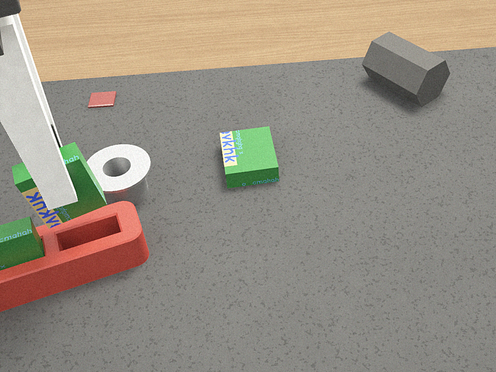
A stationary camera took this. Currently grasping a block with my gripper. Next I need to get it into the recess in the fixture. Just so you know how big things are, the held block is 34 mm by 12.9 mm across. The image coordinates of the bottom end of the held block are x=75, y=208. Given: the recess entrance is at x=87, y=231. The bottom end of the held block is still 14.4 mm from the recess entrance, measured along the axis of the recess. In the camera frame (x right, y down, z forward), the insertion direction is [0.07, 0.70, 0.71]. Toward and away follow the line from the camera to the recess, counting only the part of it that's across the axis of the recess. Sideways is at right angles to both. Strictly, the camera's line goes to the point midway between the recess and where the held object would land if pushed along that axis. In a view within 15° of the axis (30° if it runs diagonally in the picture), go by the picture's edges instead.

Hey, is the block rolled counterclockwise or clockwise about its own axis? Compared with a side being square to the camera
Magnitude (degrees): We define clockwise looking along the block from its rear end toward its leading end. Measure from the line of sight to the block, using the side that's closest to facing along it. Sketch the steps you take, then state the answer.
Across its leading end, its midline runs from x=46, y=220 to x=104, y=196
Square to the camera, that would run from x=49, y=225 to x=102, y=191
So it's rolled about 14° clockwise
Final answer: clockwise, 14°

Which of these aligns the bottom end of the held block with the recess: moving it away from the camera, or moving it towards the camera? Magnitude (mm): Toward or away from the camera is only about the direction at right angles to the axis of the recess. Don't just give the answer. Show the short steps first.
Leading end at x=75, y=208, recess at x=87, y=231
Gap along the axis ≈ 14.4 mm
Pushed straight in, it lands at x=82, y=225
Its miss has a component of 7.9 px away from the camera
Scale that way ≈ 1.25 px/mm
Offset = 7.9 / 1.25 = 6.3 mm
Final answer: towards, 6.3 mm

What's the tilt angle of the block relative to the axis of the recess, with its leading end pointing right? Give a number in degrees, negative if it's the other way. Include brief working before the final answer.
Leading end at x=75, y=208
10 mm back along its center line: x=69, y=198
If it were straight, that would be at x=71, y=196
The difference has a component of 2.6 px left
At about 1.9 px/mm, that's 2.6 / 1.9 = 1.4 mm
Its rear end leans asin(1.4 / 10) = 8° that way, so its leading end points right
Final answer: 8

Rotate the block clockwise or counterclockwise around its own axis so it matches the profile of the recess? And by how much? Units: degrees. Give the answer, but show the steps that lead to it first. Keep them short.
Across its leading end, its midline runs from x=46, y=220 to x=104, y=196
Matched to the recess, that would run from x=46, y=220 to x=104, y=196
So it's rolled about 0°
Final answer: 0°

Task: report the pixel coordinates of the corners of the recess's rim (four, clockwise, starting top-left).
x=55, y=232, x=115, y=213, x=120, y=230, x=59, y=250

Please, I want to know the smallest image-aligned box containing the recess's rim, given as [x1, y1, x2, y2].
[55, 213, 120, 250]

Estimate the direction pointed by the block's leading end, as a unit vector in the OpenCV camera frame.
[0.16, 0.59, 0.79]

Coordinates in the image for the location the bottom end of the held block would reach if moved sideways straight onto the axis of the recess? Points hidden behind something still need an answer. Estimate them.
x=81, y=214
